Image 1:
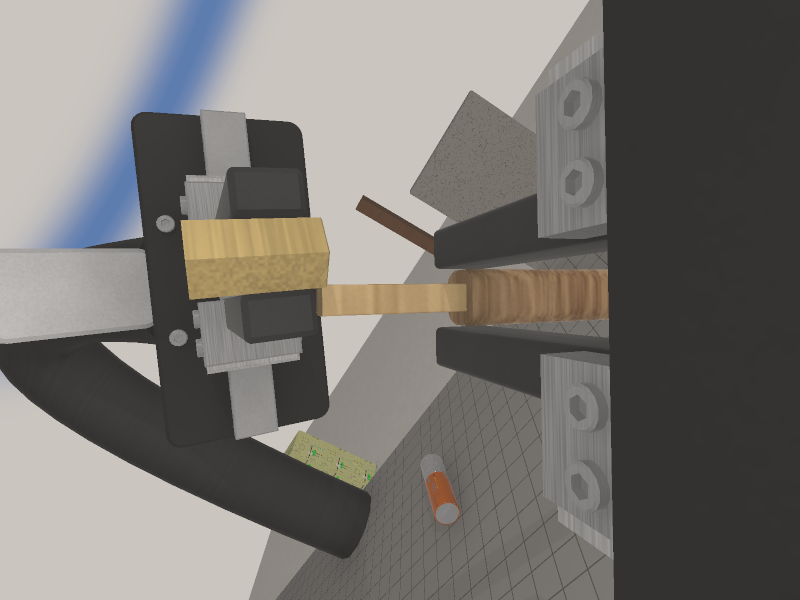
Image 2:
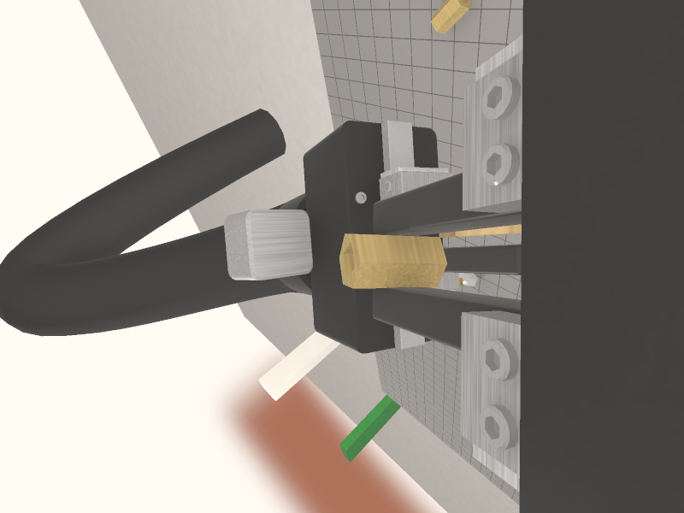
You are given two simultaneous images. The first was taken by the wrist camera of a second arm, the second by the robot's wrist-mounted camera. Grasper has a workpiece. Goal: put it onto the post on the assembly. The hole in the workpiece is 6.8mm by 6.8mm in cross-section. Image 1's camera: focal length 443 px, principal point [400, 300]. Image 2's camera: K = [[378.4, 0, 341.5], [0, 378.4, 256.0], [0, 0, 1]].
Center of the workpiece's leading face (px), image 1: [319, 253]
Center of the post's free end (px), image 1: [319, 300]
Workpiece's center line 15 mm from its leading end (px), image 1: [237, 257]
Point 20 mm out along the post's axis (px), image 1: [213, 302]
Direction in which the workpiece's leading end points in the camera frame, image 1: [0.90, -0.10, 0.42]
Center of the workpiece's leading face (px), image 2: [431, 261]
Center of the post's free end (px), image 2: [446, 224]
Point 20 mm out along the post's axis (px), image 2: [375, 227]
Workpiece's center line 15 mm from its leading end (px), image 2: [379, 260]
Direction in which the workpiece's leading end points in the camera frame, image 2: [0.95, 0.01, 0.32]
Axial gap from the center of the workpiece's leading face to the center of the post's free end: 0.0009 m
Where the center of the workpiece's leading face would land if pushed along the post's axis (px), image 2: [434, 260]
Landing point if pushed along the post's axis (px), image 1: [323, 253]
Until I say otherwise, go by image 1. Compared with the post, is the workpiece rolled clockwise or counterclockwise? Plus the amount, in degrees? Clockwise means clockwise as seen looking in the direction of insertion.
26° counterclockwise
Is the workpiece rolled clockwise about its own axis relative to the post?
No
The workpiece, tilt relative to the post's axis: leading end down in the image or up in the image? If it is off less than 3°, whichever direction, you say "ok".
Up
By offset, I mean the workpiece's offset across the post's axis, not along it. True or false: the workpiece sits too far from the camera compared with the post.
False
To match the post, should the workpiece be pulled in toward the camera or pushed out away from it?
Pushed out
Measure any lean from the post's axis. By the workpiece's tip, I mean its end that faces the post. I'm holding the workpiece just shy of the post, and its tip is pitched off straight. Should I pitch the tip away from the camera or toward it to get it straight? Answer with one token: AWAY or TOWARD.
TOWARD
